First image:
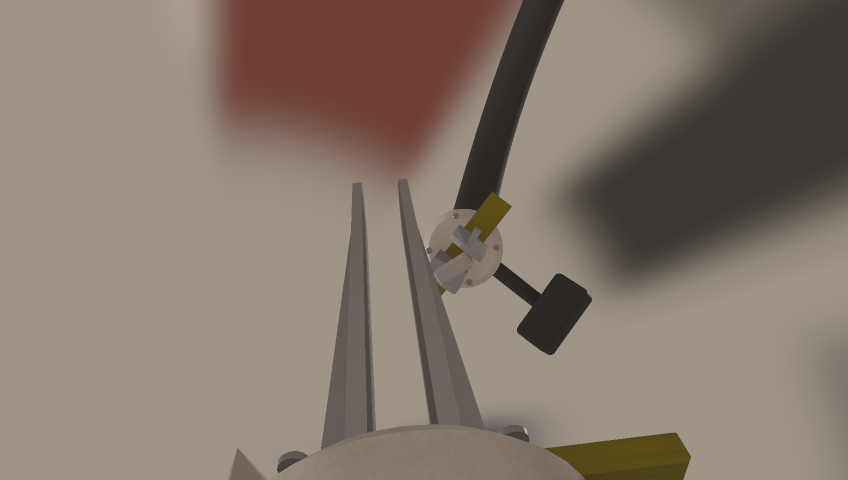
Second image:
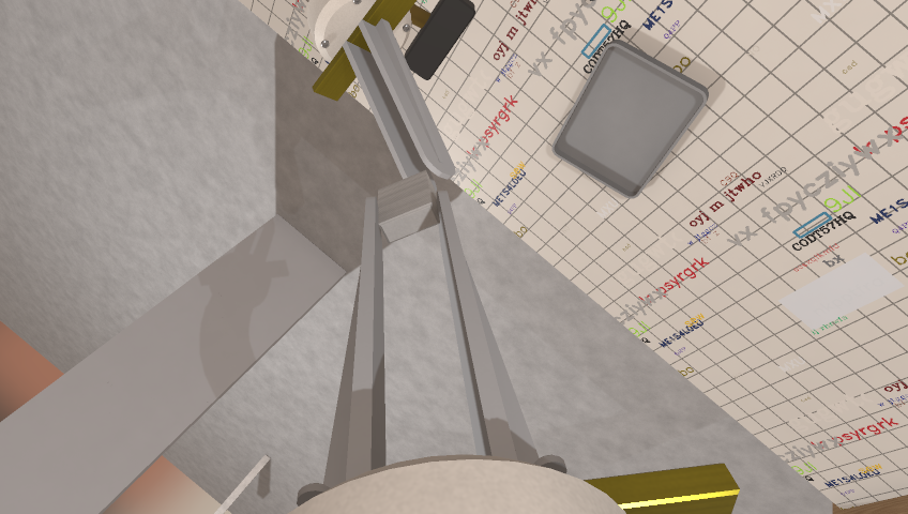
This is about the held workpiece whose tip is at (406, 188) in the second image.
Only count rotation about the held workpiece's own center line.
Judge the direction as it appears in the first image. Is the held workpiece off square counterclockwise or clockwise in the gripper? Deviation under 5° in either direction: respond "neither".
clockwise
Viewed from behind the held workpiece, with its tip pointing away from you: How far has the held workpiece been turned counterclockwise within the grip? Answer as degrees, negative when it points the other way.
19
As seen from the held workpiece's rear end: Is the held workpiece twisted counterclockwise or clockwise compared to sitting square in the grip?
counterclockwise
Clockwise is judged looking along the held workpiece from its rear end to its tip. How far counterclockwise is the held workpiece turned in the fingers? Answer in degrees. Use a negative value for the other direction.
19
